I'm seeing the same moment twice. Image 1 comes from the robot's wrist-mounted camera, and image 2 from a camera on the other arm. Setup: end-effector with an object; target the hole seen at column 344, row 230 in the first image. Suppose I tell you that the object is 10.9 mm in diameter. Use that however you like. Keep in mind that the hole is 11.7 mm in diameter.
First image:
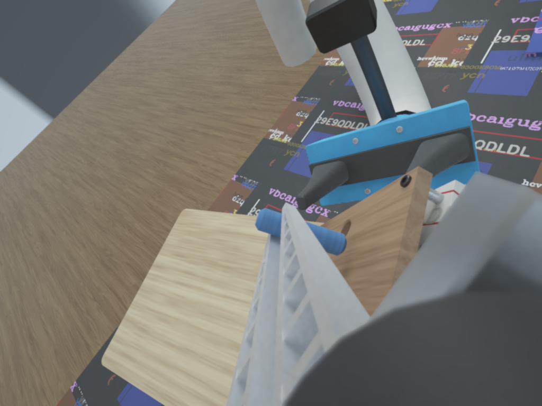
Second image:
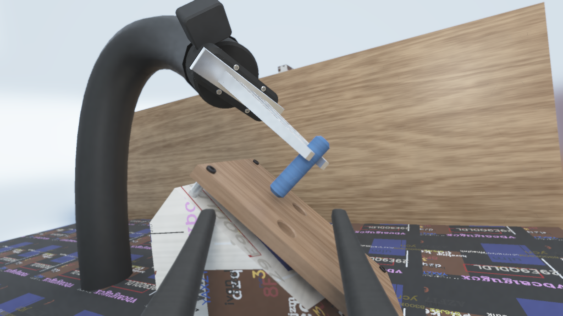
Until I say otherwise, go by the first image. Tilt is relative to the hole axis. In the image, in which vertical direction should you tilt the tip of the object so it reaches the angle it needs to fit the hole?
Down
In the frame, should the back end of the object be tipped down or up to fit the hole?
up
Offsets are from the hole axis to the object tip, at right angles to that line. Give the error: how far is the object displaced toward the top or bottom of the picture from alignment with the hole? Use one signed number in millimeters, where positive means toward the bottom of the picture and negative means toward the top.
+7.5 mm
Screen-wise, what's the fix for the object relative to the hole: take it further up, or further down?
Take it further up on the screen.
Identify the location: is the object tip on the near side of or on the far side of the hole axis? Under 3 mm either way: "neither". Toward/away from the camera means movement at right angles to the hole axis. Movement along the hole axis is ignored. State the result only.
Near side
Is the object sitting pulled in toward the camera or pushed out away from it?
Pulled in toward the camera, 23.2 mm.
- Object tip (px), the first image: (343, 245)
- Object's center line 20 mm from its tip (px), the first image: (304, 233)
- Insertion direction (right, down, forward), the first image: [0.89, 0.45, 0.11]
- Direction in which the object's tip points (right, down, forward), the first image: [0.94, 0.31, 0.10]
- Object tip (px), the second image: (274, 193)
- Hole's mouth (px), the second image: (287, 228)
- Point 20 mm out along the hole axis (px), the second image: (310, 200)
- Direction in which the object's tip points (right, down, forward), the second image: [-0.68, 0.73, 0.04]
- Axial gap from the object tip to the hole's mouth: 5.4 mm
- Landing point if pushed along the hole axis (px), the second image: (269, 200)
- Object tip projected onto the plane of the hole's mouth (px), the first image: (353, 250)
